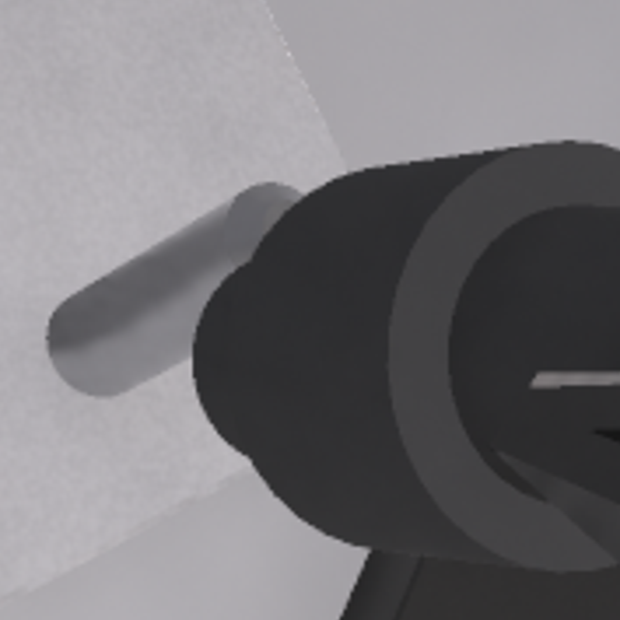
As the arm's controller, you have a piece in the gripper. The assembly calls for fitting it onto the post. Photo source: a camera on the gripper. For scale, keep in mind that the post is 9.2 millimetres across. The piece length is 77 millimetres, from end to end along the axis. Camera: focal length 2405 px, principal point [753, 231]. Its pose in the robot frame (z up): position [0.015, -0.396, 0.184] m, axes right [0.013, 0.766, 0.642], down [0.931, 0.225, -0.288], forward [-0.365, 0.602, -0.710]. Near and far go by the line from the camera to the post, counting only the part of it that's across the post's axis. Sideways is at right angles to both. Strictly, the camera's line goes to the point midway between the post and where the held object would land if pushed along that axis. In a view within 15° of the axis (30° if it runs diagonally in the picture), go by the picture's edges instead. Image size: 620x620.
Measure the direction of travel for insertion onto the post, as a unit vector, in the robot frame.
[0.00, 0.00, -1.00]
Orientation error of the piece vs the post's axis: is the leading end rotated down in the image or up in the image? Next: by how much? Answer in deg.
Up, 11°
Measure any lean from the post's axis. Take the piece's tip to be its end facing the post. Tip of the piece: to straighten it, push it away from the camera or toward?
Toward
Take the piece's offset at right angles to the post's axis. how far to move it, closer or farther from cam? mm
farther, 7.1 mm
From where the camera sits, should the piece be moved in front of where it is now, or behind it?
behind
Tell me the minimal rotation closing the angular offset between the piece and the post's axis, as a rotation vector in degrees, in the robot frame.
[-2, -15, 0]
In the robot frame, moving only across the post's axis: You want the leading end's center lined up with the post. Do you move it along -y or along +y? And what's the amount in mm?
+y, 0.9 mm
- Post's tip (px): [293, 233]
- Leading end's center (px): [292, 358]
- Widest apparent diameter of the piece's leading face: 218 px
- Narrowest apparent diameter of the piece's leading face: 197 px
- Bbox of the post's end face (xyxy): [262, 200, 323, 267]
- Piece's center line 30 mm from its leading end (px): [514, 356]
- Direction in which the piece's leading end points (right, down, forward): [-0.60, 0.05, 0.80]
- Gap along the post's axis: 2.6 mm
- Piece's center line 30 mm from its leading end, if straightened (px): [537, 237]
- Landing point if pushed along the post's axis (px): [273, 368]
